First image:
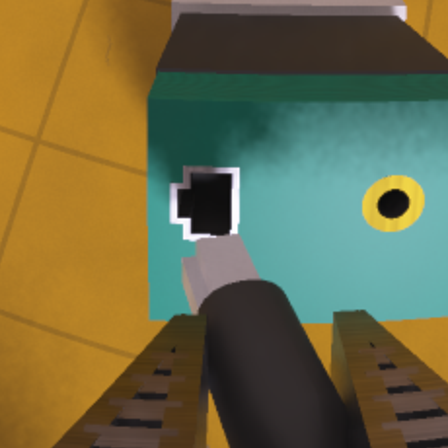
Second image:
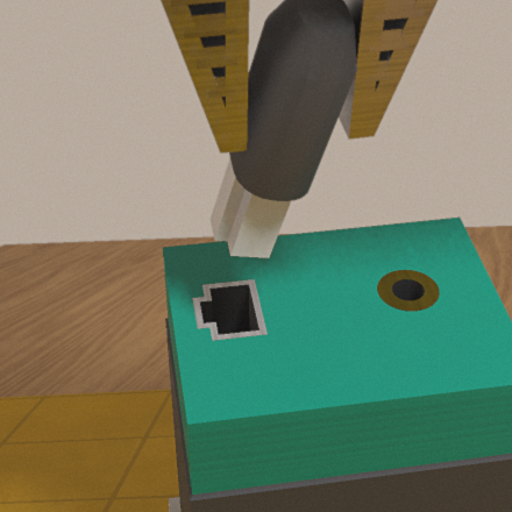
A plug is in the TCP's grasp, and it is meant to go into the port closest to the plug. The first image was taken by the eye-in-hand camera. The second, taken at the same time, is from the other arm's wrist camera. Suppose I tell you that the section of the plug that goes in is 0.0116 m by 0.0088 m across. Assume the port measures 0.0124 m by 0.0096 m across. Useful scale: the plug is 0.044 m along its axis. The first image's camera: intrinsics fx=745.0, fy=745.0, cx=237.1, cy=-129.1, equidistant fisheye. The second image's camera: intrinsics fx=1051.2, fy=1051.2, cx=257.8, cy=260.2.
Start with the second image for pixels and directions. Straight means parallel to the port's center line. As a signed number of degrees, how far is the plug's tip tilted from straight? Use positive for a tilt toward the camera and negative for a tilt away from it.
-5°
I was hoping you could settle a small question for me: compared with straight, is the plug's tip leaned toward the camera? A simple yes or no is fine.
No
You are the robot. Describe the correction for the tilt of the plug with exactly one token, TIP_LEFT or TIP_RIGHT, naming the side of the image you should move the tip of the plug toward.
TIP_RIGHT
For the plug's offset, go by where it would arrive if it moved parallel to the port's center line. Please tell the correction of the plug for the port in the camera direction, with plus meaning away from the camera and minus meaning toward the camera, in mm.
+1.6 mm
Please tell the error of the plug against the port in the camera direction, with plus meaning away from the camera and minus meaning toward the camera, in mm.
-1.6 mm
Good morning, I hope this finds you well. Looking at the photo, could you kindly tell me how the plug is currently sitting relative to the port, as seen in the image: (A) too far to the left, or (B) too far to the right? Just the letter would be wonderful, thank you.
B
